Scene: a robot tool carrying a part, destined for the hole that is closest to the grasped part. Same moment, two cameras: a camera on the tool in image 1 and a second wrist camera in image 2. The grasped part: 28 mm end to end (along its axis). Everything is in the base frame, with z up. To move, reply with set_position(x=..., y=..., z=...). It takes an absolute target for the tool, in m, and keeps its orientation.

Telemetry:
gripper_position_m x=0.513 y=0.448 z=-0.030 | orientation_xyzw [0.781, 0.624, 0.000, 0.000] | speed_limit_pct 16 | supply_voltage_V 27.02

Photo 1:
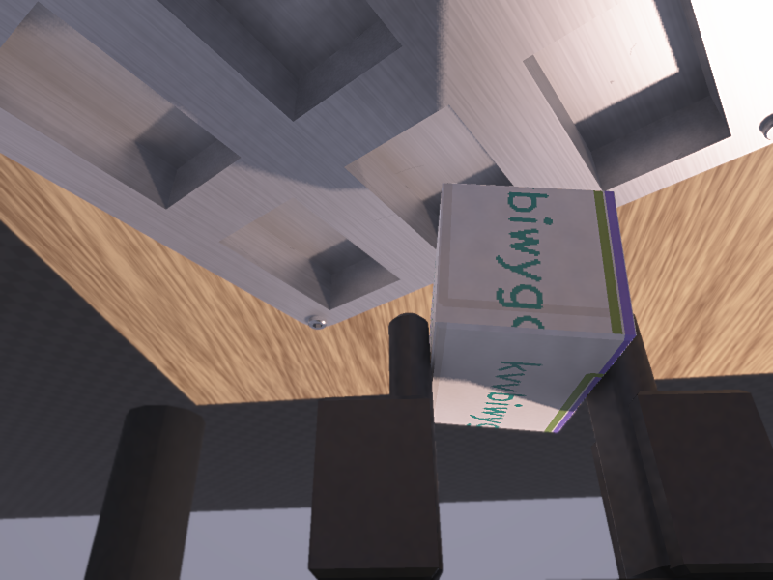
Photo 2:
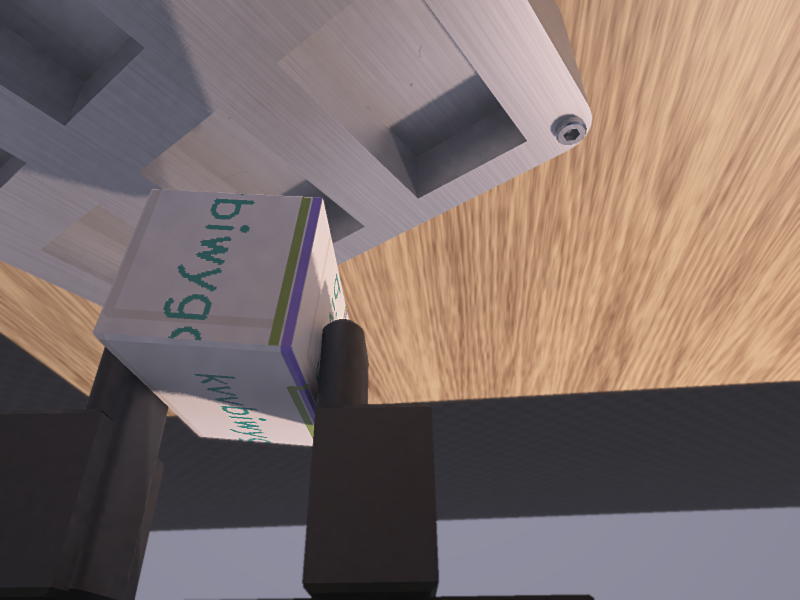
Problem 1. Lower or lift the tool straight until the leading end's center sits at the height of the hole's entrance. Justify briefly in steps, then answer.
Now at x=0.513 y=0.448 z=-0.030
Move by x=0.000 y=0.000 z=-0.031
x: 0.513 + 0.000 = 0.513
y: 0.448 + 0.000 = 0.448
z: -0.030 - 0.031 = -0.061
Answer: set_position(x=0.513, y=0.448, z=-0.061)
